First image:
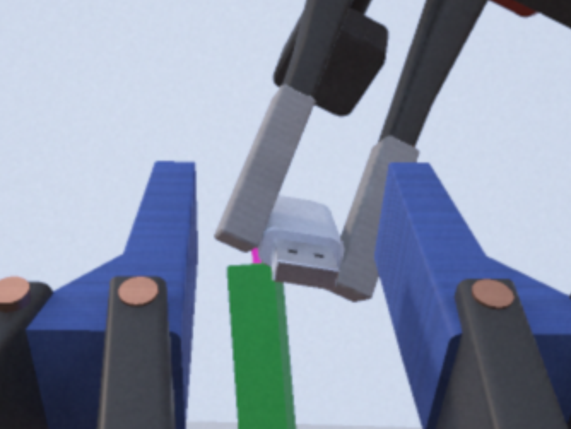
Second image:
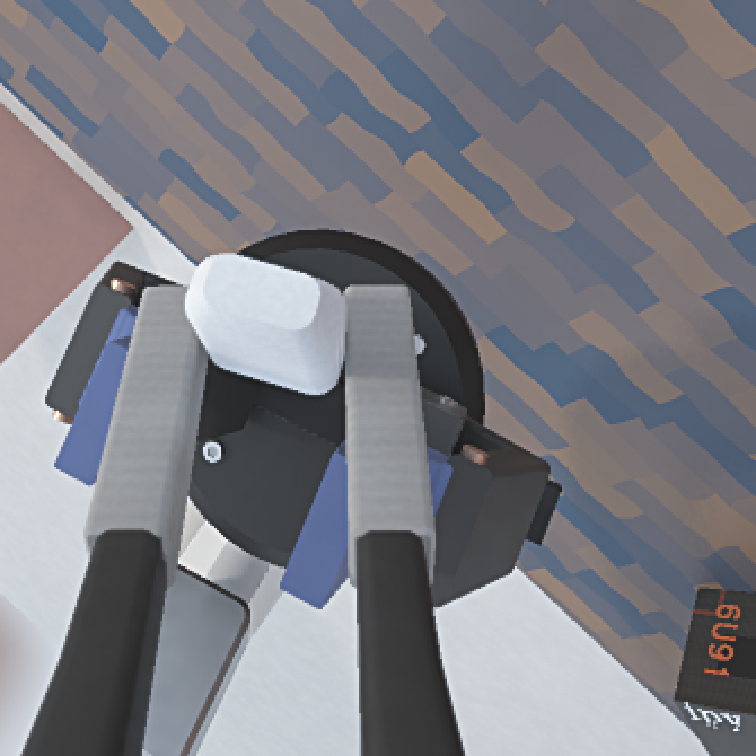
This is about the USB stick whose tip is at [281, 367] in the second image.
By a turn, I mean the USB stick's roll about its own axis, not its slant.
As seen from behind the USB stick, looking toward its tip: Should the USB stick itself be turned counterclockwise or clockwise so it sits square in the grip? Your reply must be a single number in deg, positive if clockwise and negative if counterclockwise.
-16
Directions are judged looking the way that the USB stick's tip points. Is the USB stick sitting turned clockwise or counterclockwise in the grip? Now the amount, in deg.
clockwise, 16°
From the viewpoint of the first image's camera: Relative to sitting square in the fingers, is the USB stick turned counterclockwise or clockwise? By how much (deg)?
counterclockwise, 16°
